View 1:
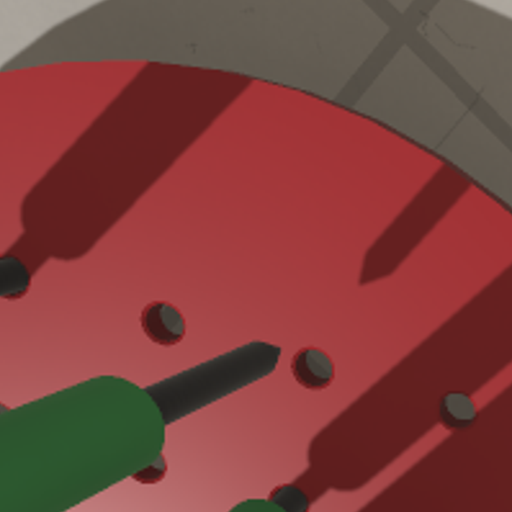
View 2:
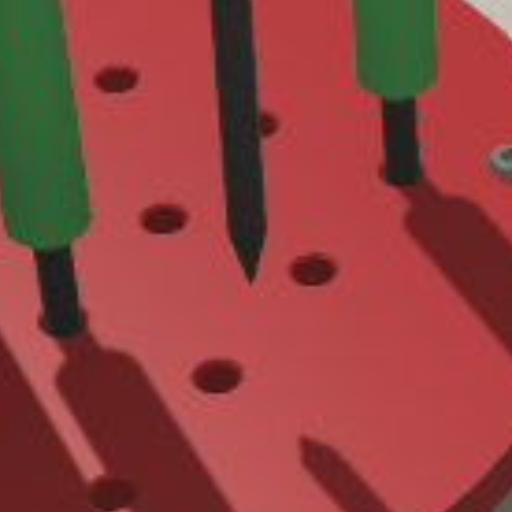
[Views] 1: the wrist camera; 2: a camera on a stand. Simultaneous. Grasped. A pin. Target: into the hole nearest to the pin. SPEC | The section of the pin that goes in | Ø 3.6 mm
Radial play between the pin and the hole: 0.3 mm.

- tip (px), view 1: (279, 349)
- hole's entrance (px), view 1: (313, 368)
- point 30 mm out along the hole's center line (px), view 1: (237, 422)
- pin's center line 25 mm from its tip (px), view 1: (175, 397)
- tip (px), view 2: (251, 281)
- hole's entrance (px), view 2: (217, 375)
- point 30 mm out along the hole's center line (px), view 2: (188, 116)
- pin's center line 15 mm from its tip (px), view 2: (240, 138)
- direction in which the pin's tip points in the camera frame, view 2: [-0.01, 0.82, 0.57]
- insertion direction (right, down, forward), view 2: [-0.01, 0.75, 0.66]
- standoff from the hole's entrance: 11.9 mm
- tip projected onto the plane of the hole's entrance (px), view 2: (260, 379)
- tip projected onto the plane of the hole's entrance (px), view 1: (306, 332)
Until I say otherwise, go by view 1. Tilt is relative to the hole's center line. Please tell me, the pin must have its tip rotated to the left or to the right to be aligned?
To the left.
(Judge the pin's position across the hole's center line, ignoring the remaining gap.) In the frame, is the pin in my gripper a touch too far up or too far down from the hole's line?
up
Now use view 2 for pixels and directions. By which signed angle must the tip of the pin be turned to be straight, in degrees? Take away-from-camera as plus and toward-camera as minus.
+6.3°
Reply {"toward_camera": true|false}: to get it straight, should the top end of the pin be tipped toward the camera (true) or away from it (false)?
{"toward_camera": true}
